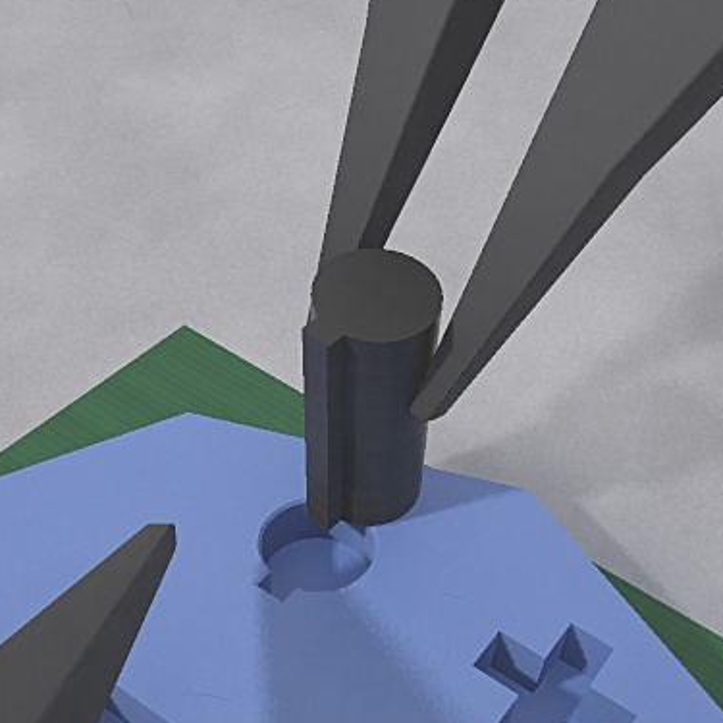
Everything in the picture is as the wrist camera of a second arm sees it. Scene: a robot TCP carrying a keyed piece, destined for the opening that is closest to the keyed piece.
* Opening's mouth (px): (318, 542)
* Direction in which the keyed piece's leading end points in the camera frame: [-0.11, 0.60, 0.79]
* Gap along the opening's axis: 1.4 mm
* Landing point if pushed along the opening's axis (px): (367, 486)
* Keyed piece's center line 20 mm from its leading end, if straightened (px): (375, 401)
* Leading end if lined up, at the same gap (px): (319, 537)

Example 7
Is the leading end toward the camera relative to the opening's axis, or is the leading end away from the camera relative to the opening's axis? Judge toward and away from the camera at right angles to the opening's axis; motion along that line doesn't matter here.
Away

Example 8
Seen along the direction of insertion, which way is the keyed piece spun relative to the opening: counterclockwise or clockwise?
It's spun clockwise.

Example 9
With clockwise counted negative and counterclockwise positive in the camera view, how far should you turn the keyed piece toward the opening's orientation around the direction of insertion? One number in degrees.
+7°

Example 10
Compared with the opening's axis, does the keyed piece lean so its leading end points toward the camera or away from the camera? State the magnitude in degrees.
Away, 6 degrees

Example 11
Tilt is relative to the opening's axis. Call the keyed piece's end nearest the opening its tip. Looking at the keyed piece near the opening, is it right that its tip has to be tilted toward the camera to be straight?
Yes
